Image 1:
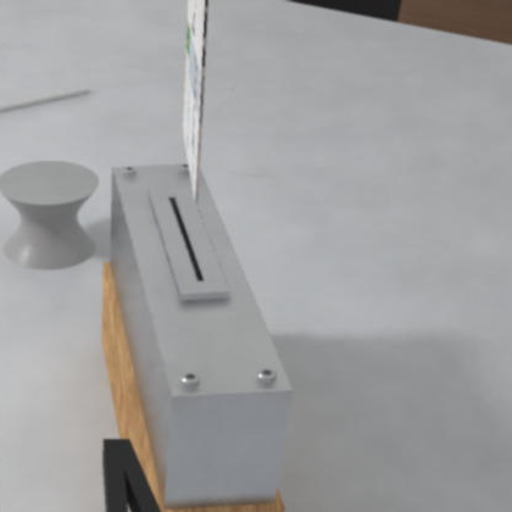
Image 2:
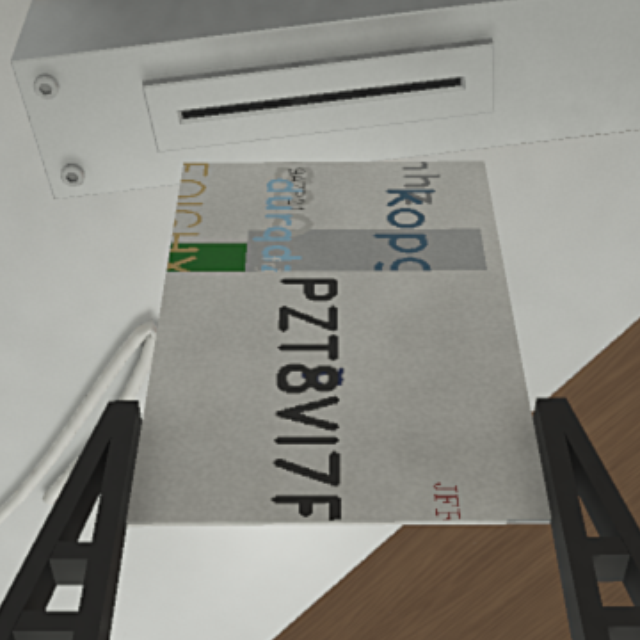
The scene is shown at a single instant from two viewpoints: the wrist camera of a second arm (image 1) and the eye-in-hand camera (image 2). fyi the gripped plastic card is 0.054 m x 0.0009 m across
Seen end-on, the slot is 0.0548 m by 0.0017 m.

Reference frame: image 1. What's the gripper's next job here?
Turn the gripped plastic card 6° anticlockwise, as seen from its back end. Shift the gripped plastic card 1.5 mm further from the camera. Then slide it straight in.
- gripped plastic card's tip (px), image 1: [189, 164]
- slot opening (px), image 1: [185, 234]
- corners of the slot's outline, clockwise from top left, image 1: [169, 196], [174, 196], [204, 278], [198, 278]
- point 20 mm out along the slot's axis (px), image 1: [190, 172]
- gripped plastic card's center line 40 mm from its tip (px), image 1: [196, 16]
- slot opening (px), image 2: [321, 100]
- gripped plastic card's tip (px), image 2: [334, 163]
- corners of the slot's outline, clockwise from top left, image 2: [184, 112], [458, 79], [458, 87], [185, 120]
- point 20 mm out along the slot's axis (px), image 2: [325, 152]
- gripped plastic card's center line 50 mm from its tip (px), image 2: [336, 342]
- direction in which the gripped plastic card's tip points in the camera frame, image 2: [-0.01, -0.70, 0.71]
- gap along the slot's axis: 23.1 mm
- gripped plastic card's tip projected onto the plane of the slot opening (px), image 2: [328, 102]
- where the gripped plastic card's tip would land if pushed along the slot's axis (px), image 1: [184, 237]
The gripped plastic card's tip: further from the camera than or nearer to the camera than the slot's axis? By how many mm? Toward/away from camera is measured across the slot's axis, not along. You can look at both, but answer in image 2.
further, 0.6 mm
